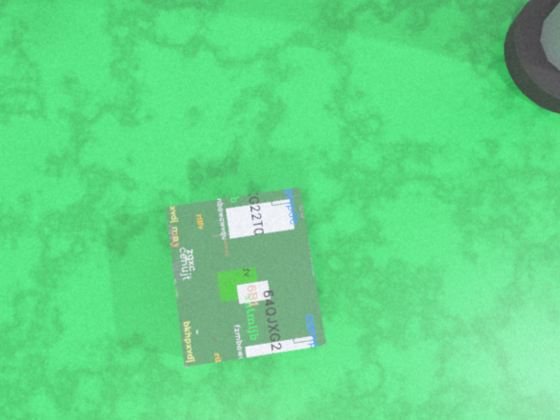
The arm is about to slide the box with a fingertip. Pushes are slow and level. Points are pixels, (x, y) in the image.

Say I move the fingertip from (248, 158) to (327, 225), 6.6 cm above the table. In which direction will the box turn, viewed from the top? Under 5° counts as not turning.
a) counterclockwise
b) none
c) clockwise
c
